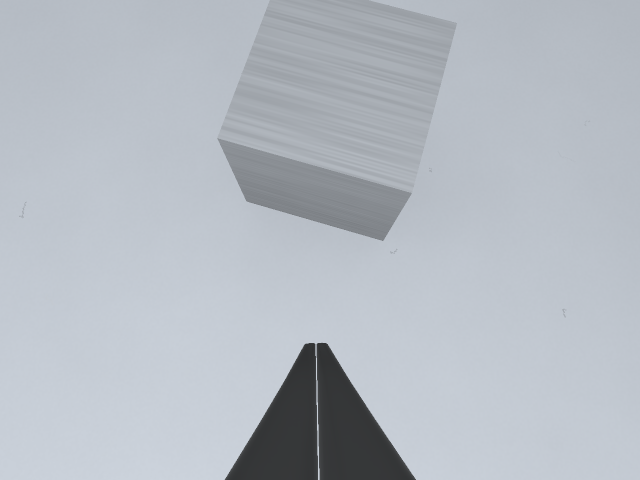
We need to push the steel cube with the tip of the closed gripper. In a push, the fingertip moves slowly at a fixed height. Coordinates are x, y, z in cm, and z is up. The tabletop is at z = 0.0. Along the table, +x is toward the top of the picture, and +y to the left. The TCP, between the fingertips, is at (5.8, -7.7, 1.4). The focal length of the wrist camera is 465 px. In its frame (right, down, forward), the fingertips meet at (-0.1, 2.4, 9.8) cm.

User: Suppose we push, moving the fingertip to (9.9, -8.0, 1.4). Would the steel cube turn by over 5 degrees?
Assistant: No

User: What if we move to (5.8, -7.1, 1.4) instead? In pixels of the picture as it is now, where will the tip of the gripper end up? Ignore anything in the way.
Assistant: (288, 354)
